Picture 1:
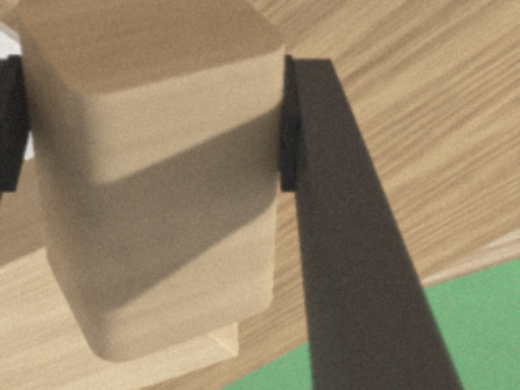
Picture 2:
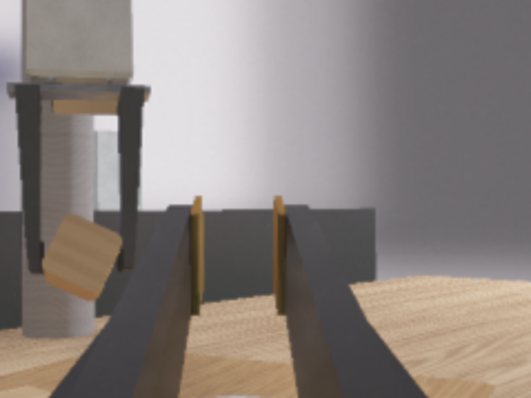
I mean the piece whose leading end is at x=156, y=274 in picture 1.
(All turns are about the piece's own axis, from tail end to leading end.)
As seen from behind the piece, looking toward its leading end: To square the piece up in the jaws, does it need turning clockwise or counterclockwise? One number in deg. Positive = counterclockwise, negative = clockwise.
-26

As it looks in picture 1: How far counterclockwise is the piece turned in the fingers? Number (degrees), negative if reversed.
26
